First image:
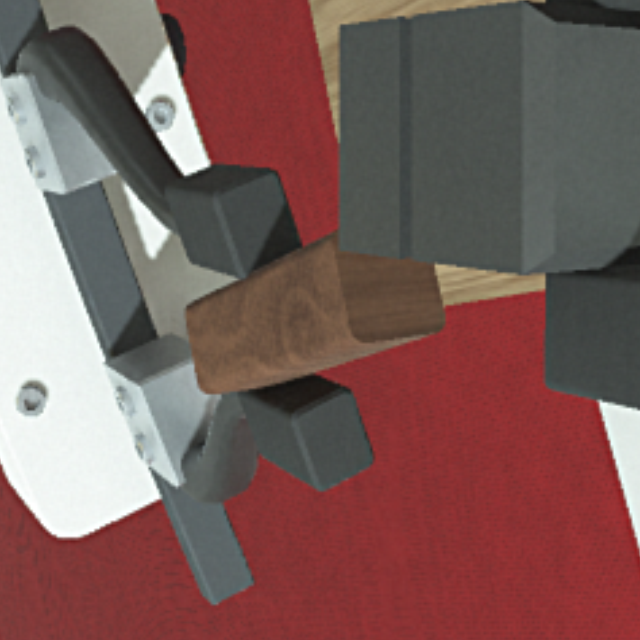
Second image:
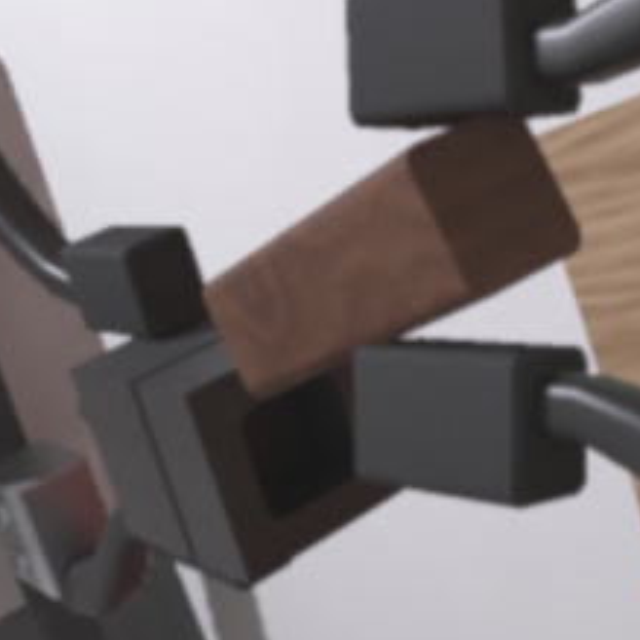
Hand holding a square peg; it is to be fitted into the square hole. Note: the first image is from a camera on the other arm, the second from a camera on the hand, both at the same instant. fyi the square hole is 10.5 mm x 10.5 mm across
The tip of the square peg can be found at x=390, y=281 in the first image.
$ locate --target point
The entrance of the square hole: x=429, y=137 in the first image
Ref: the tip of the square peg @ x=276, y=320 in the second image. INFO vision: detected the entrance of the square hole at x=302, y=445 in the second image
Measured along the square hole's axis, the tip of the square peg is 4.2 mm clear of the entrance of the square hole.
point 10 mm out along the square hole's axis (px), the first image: x=363, y=137
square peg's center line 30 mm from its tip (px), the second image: x=485, y=205
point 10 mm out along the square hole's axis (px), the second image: x=373, y=462
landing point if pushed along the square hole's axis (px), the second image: x=248, y=317
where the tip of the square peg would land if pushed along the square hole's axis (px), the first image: x=418, y=285

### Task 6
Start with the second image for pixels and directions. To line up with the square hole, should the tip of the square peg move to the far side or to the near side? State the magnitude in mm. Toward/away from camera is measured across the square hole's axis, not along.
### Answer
far side, 8 mm

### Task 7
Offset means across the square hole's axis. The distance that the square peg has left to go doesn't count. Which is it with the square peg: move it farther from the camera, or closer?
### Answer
Move it farther from the camera, 8 mm.

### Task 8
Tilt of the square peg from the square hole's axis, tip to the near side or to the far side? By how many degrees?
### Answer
far side, 10°

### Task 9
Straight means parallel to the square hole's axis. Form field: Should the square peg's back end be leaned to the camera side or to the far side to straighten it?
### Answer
The back end should be leaned 10° to the far side.

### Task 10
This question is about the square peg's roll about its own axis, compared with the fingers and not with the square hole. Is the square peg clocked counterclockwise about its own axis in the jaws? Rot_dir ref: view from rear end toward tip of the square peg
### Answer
yes
